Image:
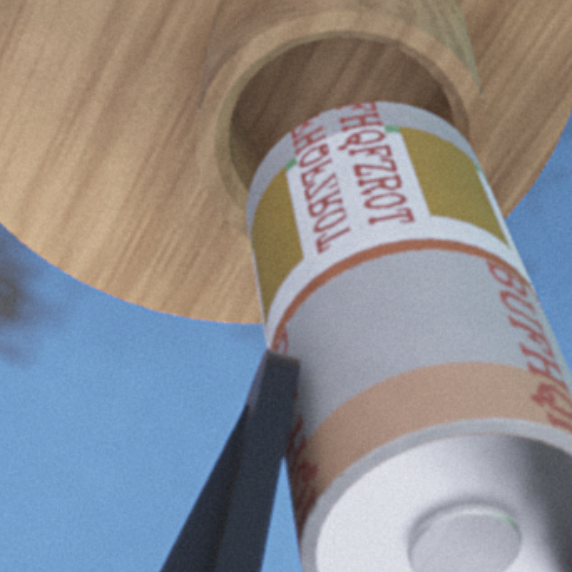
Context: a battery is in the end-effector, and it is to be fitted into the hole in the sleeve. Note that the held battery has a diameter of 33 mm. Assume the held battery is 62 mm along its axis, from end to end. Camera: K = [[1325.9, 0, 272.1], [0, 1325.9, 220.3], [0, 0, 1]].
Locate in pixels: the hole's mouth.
(341, 147)
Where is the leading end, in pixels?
(365, 204)
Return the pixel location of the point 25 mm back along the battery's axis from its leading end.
(398, 318)
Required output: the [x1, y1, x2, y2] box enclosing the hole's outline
[228, 43, 455, 241]
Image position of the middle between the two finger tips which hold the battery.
(440, 431)
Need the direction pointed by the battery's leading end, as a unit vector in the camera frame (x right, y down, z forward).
[-0.10, -0.57, 0.82]
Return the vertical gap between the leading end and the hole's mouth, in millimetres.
13.7
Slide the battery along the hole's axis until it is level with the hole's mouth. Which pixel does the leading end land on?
(361, 154)
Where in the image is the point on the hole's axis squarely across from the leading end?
(344, 197)
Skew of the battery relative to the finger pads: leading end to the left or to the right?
Left
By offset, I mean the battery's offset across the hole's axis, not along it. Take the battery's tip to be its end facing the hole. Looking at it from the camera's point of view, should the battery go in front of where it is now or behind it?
front
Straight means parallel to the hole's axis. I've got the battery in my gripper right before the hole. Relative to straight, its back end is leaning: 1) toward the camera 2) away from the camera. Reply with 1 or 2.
2
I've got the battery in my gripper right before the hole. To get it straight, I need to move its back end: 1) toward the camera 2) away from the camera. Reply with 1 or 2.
1
